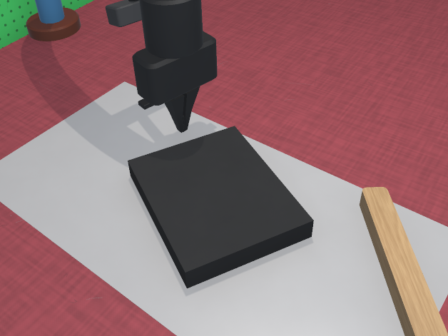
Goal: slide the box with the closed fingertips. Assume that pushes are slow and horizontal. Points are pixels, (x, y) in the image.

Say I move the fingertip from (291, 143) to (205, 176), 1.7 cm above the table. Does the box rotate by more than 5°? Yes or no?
Yes
